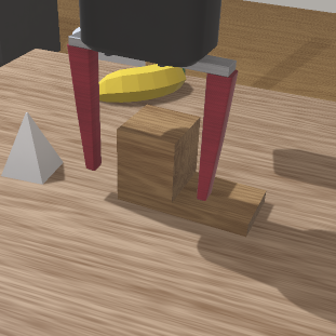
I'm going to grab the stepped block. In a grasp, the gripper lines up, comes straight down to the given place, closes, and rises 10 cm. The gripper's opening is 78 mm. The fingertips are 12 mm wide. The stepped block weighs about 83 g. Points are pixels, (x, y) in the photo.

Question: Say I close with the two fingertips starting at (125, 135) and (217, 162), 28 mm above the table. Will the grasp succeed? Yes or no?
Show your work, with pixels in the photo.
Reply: Way in: clear.
The fingers overlap it by 29 mm from their tips.
Width at the pads: 42 mm
Once gripped, the pads press on it head-on.
Weight: about 83 g
Center of mass: (170, 166), 23 mm horizontally from the middle of where it's gripped
The pads can hold that.
Answer: Yes
